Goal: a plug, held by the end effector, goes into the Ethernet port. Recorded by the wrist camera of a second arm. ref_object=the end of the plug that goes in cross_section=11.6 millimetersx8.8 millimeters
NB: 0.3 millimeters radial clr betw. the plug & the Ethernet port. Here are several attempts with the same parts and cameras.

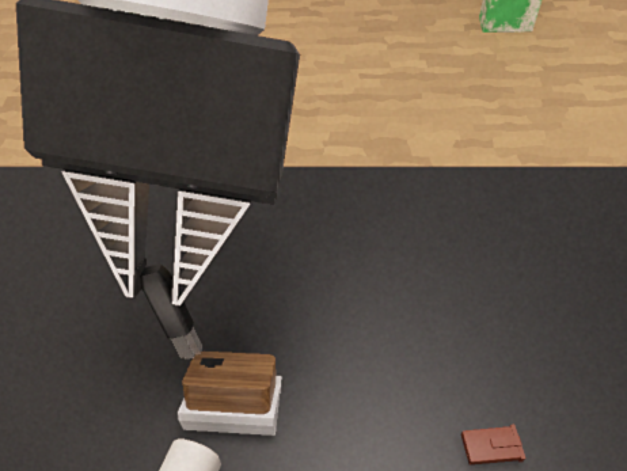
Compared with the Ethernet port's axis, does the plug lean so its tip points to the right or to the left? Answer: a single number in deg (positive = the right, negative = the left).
+16.7
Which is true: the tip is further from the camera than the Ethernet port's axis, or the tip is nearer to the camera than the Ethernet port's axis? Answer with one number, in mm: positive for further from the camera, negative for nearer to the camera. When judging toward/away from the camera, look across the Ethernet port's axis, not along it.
+5.3
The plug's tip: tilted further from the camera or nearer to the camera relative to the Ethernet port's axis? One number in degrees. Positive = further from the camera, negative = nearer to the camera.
+0.6
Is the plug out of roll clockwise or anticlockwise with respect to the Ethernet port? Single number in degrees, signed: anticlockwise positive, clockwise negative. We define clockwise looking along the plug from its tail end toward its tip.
+2.8
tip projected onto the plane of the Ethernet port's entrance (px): [192, 358]

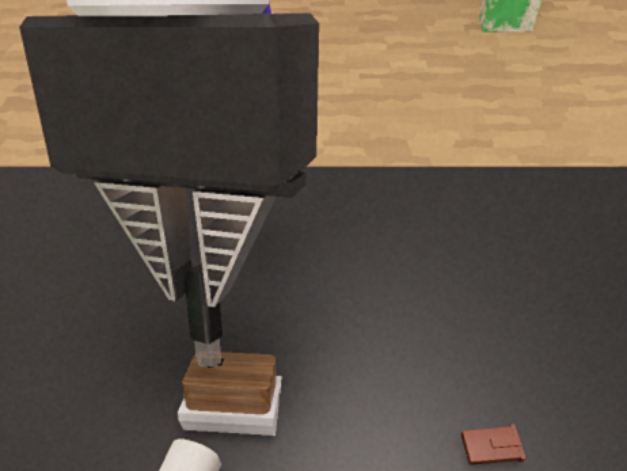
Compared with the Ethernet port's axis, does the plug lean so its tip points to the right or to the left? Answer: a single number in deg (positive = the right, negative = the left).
-0.2
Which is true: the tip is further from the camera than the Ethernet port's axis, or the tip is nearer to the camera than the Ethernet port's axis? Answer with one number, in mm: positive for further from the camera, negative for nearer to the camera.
-4.3
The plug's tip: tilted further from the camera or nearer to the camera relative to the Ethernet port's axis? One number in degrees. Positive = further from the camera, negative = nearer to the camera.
-2.3
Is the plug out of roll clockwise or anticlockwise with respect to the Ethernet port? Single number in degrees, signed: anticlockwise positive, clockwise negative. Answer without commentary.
-25.9
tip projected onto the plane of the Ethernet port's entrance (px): [209, 366]

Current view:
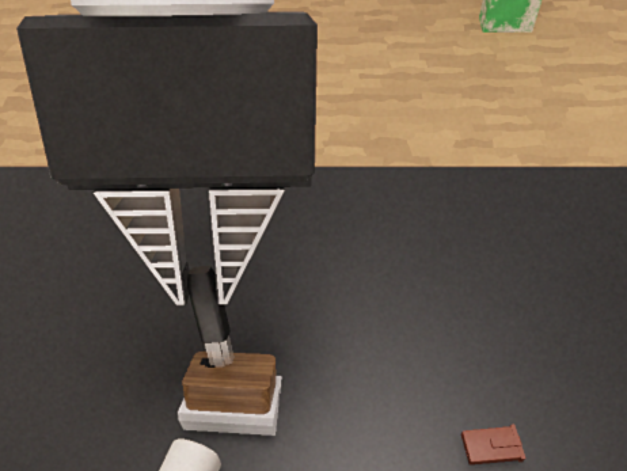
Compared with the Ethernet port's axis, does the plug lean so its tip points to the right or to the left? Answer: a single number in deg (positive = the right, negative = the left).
+8.0
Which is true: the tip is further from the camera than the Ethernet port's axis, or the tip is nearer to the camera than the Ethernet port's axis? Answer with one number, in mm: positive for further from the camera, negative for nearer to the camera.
-5.9
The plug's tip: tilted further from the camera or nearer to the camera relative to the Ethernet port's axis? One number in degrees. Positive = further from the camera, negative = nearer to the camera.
-2.9
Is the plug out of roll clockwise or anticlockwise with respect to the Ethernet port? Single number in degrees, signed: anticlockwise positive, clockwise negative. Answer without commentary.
-0.7
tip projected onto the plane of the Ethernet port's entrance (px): [222, 366]

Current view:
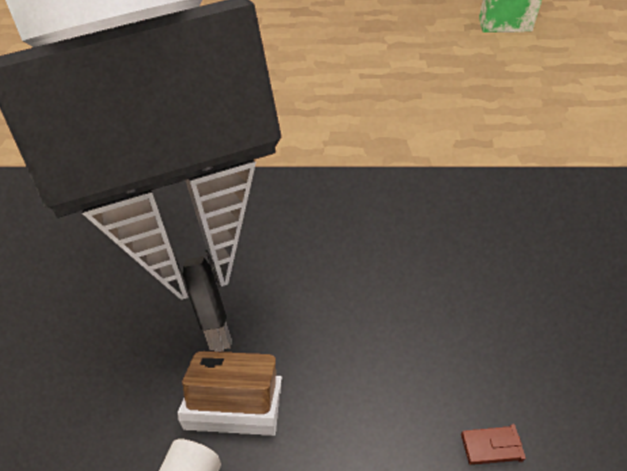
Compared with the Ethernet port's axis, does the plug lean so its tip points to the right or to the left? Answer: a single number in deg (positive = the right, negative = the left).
+11.5
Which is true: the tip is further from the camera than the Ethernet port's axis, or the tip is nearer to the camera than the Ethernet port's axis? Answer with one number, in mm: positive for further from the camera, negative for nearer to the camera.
+12.7
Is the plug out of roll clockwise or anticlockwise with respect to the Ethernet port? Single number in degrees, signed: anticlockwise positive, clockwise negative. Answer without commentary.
+1.5
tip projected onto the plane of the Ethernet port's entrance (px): [221, 348]

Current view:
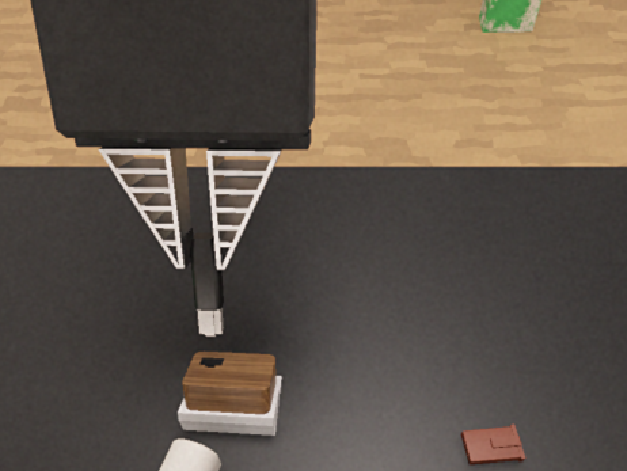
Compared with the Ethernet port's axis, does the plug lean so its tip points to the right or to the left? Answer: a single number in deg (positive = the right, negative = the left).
-0.5
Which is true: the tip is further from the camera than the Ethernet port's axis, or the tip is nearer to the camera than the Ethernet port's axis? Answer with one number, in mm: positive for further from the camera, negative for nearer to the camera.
+5.2
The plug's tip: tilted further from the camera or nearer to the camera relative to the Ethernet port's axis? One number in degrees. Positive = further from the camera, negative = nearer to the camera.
-2.1
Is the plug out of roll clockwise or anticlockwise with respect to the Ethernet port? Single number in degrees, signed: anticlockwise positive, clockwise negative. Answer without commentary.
+3.2
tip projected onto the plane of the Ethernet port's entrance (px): [214, 356]
